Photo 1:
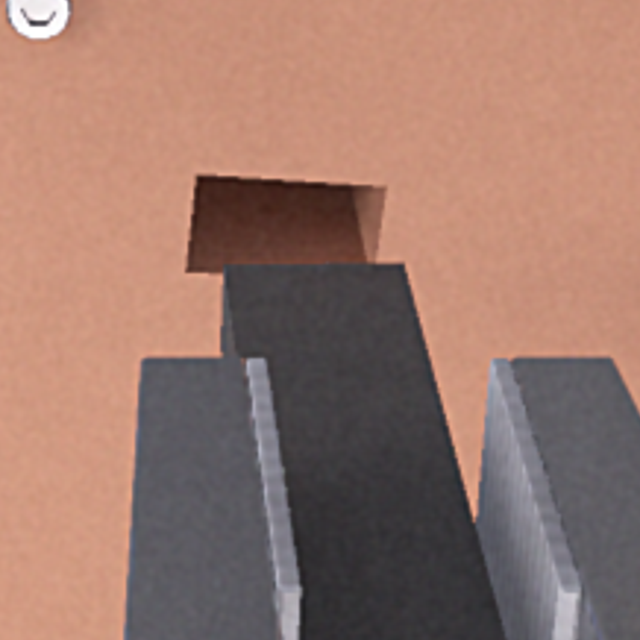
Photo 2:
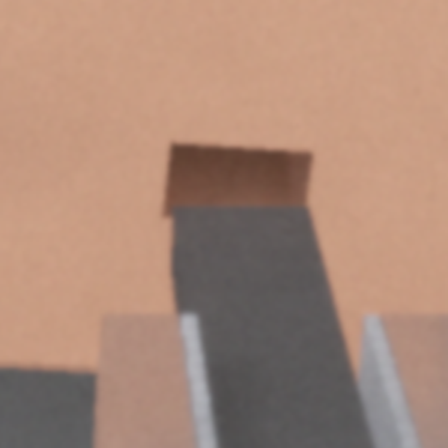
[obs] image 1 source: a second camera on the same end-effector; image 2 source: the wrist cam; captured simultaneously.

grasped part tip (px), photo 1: (311, 305)
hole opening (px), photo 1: (285, 229)
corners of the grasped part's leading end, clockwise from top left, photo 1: (223, 263), (404, 263), (398, 346), (220, 347)
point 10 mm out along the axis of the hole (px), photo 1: (297, 302)
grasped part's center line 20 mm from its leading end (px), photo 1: (345, 477)
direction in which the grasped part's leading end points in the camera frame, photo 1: [-0.01, -0.49, 0.87]
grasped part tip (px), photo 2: (239, 238)
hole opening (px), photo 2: (237, 184)
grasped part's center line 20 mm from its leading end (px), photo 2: (262, 359)
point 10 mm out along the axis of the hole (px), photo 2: (248, 236)
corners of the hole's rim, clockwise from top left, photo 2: (170, 142), (314, 151), (303, 226), (161, 217)
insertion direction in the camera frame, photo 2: [0.00, -0.48, 0.88]
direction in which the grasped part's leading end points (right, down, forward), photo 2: [0.01, -0.48, 0.88]
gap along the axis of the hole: 10.4 mm
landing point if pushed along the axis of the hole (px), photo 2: (228, 185)
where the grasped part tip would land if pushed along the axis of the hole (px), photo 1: (297, 229)
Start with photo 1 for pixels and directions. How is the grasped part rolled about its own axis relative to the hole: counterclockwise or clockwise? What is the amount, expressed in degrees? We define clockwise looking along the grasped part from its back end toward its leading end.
4.1° counterclockwise
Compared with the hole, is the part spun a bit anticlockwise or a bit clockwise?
anticlockwise
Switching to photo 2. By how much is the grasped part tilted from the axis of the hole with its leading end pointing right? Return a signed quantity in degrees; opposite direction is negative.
+0.4
